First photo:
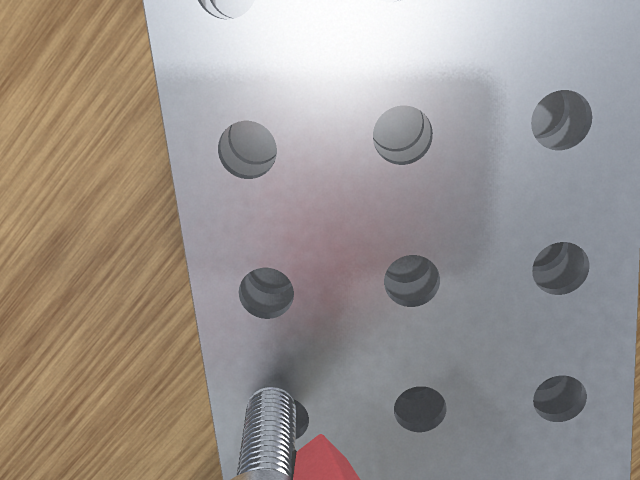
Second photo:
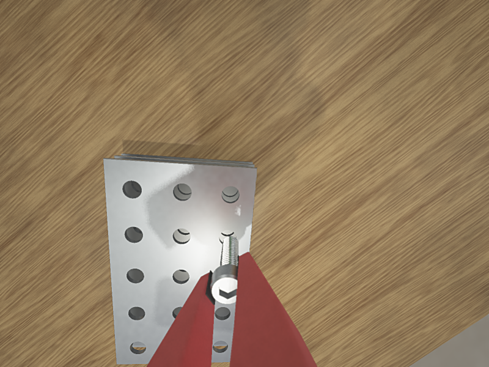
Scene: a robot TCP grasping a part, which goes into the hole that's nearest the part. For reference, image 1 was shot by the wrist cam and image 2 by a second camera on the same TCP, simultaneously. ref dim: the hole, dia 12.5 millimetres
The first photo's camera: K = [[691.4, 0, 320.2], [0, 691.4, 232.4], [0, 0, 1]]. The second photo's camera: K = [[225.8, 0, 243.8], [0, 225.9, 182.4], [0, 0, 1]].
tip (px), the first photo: [271, 408]
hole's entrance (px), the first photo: [283, 419]
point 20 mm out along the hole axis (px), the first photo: [276, 472]
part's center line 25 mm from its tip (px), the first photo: [266, 471]
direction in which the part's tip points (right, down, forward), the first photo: [-0.03, -0.26, 0.96]
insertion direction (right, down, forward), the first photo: [0.02, -0.30, 0.95]
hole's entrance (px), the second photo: [227, 238]
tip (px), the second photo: [230, 243]
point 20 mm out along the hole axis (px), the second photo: [227, 252]
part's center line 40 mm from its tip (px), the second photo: [228, 280]
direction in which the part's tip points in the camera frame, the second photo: [-0.03, -0.26, 0.96]
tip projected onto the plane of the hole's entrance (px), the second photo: [230, 242]
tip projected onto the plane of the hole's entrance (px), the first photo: [271, 407]
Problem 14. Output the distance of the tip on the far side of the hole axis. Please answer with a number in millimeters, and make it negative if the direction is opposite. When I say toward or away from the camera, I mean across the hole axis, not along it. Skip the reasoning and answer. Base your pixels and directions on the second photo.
+3.9
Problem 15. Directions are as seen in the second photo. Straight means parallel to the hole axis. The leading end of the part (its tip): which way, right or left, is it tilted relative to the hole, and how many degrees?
Right, 3°
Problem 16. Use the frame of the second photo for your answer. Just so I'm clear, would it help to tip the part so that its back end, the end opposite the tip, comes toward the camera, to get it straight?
Yes
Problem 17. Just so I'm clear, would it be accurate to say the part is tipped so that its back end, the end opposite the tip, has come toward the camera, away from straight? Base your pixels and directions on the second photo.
No
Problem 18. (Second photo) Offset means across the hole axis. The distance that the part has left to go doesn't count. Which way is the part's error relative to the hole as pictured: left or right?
Right
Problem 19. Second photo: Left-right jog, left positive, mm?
2.0 mm
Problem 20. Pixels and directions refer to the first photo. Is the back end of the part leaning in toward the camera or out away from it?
toward
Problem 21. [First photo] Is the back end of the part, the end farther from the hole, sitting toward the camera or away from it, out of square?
Toward the camera
